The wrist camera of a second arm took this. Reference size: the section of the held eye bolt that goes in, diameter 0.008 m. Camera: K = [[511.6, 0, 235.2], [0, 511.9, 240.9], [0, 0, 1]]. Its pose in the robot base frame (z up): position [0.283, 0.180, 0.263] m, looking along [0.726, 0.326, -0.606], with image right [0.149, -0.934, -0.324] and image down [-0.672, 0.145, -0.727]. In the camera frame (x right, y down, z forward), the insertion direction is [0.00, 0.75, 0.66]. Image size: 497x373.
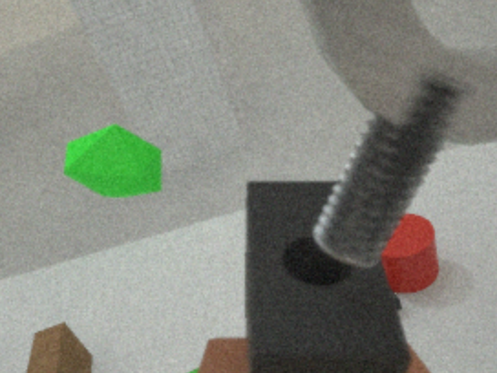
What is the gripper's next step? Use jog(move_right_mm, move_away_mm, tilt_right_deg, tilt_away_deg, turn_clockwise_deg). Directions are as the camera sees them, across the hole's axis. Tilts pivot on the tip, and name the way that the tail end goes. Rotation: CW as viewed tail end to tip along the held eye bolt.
jog(-2.8, 3.7, -16, -15, 0)
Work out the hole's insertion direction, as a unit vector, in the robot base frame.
[-0.03, 0.32, -0.95]
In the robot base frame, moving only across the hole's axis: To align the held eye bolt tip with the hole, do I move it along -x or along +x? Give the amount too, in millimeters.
+x, 3.9 mm
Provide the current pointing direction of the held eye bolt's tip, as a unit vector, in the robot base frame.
[-0.25, 0.58, -0.78]
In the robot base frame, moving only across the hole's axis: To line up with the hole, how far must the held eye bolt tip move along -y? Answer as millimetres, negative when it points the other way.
-2.3
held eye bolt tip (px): (344, 246)
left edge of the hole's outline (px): (282, 254)
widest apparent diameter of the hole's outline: 73 px
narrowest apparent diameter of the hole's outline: 49 px
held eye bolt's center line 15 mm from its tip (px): (411, 121)
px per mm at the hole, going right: 8.1
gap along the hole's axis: 6.0 mm
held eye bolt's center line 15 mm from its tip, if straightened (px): (367, 124)
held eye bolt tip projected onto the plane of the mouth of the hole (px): (337, 284)
